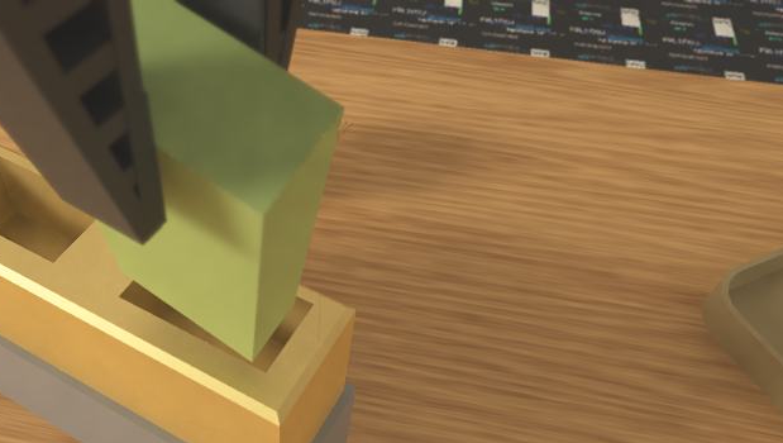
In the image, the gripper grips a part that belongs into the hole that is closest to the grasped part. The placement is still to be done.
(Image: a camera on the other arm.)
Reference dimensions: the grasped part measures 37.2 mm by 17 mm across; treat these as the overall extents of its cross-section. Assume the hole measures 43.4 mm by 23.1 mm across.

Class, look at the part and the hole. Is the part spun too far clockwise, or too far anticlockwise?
clockwise

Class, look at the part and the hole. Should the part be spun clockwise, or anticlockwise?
anticlockwise

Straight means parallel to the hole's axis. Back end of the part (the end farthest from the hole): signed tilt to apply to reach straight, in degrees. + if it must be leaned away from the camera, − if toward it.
21°

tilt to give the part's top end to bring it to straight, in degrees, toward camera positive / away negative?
-21°

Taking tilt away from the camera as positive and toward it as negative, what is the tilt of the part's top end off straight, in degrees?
-21°

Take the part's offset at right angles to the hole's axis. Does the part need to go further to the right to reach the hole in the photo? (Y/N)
Y

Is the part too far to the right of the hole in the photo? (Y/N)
N

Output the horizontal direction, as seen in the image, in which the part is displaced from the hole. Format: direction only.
left

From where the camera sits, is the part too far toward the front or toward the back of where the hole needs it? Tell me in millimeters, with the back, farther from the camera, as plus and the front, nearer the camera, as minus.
-5 mm

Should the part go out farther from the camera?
Yes

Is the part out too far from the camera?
No
